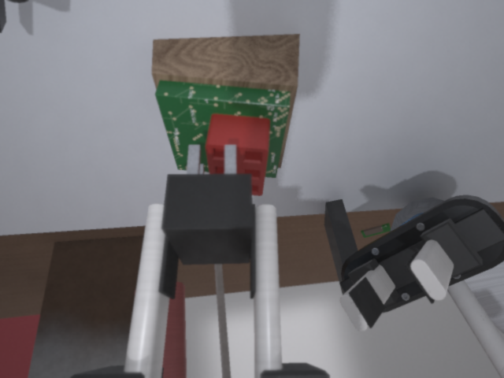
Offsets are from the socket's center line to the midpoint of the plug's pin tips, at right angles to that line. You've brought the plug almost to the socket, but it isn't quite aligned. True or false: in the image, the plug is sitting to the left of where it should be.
True

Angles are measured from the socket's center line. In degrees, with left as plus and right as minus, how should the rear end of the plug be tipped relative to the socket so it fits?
+6°

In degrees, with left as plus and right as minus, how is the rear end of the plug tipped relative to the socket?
-6°

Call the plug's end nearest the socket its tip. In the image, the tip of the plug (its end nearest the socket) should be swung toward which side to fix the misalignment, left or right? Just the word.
right

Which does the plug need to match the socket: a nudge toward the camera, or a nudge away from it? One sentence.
It needs a nudge away from the camera.

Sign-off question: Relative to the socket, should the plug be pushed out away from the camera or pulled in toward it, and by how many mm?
Out away from the camera, 9.3 mm

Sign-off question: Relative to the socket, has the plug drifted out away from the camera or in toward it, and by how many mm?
In toward the camera, 9.3 mm
